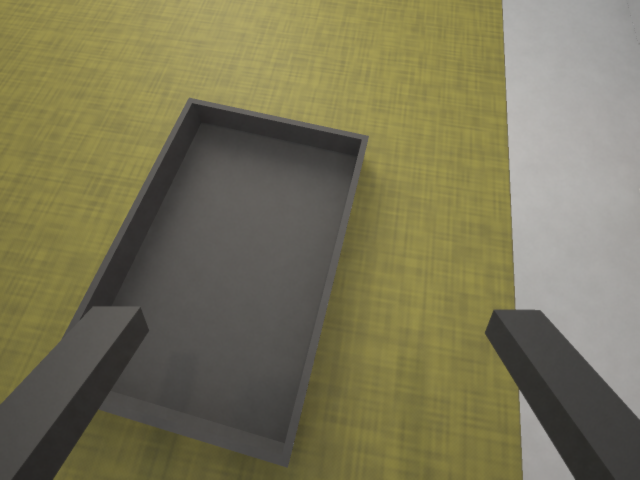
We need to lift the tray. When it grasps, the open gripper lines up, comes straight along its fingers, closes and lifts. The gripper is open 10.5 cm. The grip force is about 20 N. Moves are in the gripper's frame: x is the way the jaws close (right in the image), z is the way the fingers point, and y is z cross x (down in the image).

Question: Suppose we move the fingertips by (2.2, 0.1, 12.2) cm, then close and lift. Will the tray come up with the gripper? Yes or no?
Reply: Yes

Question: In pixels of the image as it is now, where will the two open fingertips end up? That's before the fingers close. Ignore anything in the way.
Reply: (272, 186) and (431, 187)

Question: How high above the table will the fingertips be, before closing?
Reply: 1.0 cm
